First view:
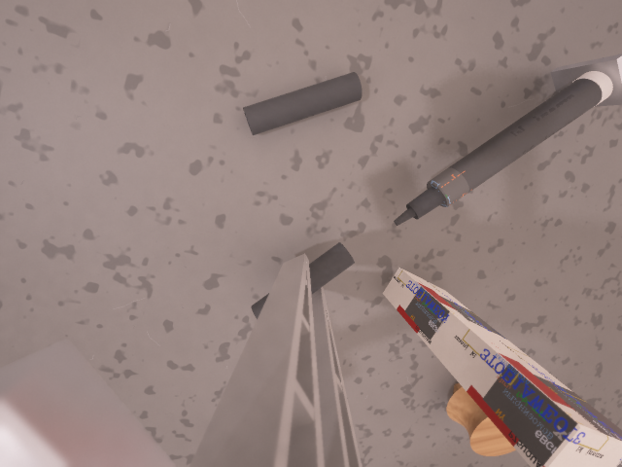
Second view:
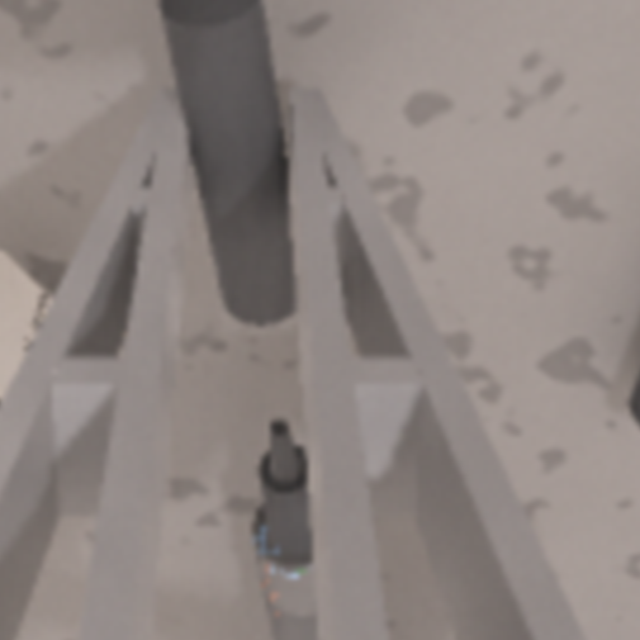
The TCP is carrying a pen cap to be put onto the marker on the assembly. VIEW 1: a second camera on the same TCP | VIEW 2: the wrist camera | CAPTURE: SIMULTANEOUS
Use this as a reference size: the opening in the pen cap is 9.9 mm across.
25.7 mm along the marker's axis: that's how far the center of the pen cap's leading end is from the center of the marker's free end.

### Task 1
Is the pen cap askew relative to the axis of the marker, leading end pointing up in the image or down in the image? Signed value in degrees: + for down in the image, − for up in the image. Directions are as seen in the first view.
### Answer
-1
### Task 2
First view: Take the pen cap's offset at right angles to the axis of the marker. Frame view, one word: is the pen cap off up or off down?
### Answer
up
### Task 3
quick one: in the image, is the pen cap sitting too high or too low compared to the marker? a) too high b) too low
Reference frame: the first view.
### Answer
a
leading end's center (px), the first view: (347, 252)
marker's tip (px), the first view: (395, 223)
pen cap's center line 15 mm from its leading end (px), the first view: (320, 271)
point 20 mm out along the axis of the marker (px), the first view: (359, 248)
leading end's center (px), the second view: (264, 291)
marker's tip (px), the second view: (279, 426)
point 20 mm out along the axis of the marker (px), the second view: (261, 328)
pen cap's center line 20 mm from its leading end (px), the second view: (244, 184)
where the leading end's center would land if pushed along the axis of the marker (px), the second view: (286, 419)
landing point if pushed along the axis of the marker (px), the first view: (393, 220)
